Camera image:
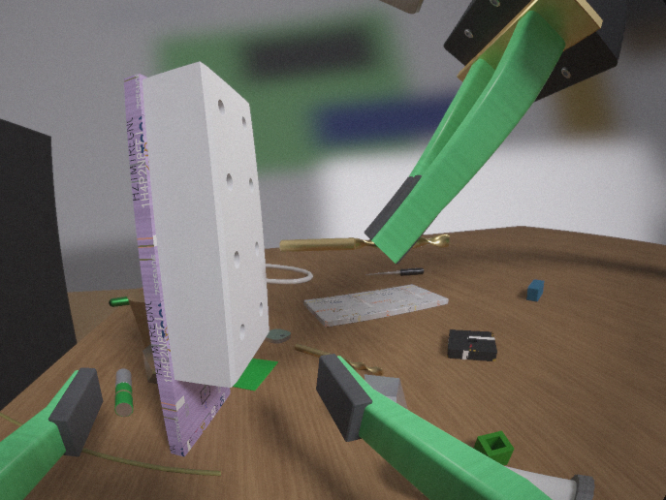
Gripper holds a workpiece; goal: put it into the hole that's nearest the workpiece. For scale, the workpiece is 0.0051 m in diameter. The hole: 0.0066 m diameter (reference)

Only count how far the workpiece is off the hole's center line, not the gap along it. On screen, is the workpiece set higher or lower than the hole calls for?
higher
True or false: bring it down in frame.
True
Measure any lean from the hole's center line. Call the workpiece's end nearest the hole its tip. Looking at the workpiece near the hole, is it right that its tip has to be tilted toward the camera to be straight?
Yes
